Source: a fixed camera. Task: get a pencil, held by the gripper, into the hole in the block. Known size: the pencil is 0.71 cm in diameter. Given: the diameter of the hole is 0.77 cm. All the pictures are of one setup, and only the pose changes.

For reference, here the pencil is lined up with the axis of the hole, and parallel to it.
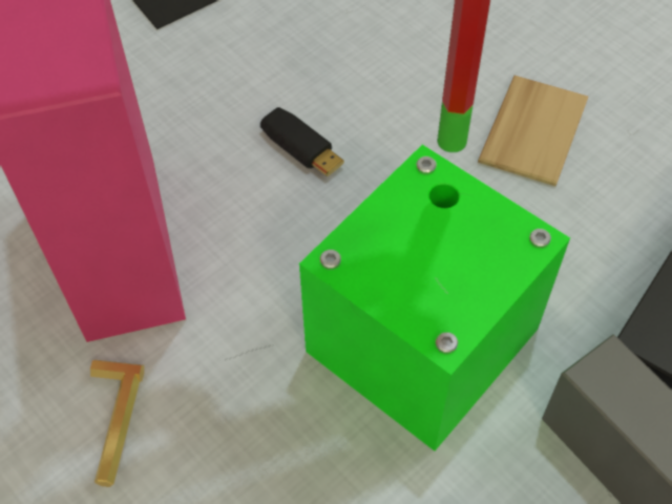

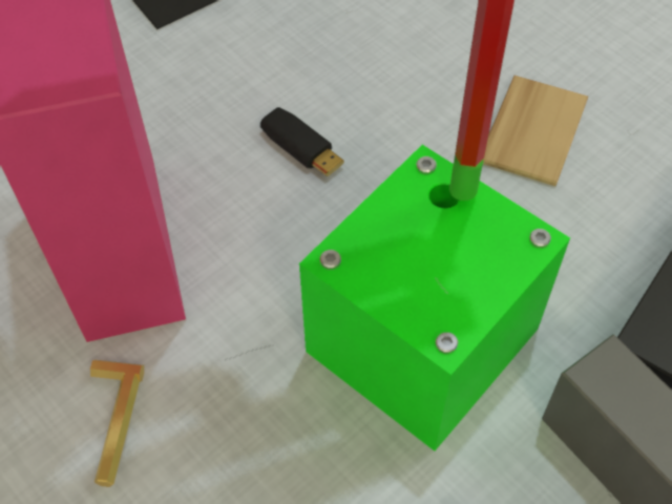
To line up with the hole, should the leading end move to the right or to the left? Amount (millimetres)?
left, 4.6 mm
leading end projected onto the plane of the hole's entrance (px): (462, 195)
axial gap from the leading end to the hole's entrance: 1.6 mm

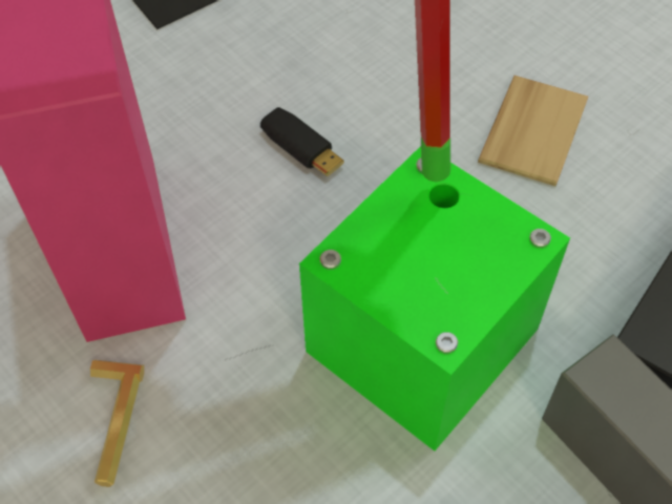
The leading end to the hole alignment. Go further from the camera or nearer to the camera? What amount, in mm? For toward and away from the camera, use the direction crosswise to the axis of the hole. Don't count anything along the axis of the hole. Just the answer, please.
nearer, 0.5 mm
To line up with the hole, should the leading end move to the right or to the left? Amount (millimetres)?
right, 2.7 mm
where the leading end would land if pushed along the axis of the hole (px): (433, 192)
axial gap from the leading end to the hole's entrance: 8.3 mm
